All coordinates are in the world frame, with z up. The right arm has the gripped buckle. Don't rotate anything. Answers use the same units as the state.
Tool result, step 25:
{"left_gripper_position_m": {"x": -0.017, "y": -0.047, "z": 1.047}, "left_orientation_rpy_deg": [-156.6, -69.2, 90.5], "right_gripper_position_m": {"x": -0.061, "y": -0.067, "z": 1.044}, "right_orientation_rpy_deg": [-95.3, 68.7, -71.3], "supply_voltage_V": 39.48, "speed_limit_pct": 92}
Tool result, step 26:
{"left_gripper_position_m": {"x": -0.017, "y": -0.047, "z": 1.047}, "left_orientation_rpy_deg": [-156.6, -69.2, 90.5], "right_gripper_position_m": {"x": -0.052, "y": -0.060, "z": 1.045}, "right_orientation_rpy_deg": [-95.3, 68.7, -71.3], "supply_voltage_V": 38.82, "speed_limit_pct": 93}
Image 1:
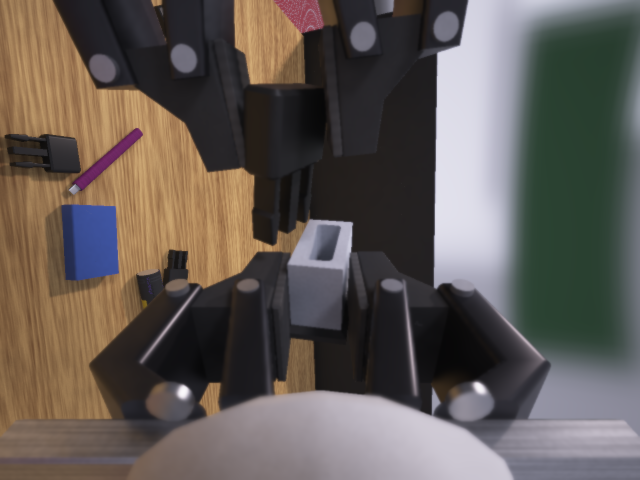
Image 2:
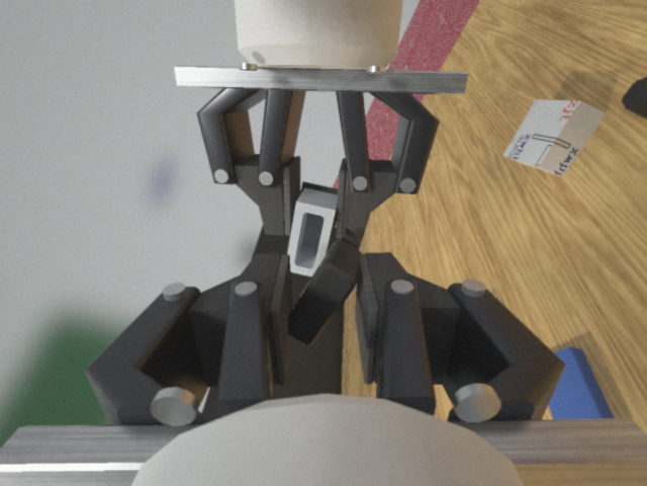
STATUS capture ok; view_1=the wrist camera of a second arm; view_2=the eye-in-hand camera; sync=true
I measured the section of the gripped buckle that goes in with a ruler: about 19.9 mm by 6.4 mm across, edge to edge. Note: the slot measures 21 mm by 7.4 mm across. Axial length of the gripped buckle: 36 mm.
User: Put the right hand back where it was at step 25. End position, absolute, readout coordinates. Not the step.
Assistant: {"x": -0.061, "y": -0.067, "z": 1.044}
